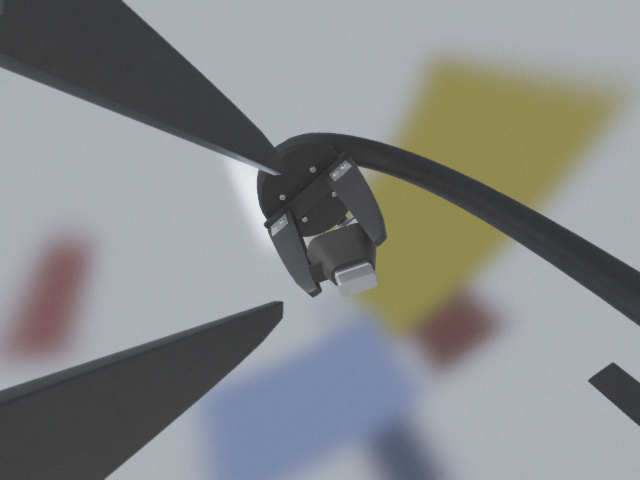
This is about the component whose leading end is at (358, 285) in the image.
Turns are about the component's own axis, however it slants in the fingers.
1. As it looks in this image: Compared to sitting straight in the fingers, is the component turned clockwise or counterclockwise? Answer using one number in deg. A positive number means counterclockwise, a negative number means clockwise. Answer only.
-23
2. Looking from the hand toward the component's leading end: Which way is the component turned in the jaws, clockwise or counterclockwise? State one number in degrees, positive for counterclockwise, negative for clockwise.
23
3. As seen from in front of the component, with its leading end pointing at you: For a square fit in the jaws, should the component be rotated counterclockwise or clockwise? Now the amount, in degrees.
counterclockwise, 23°
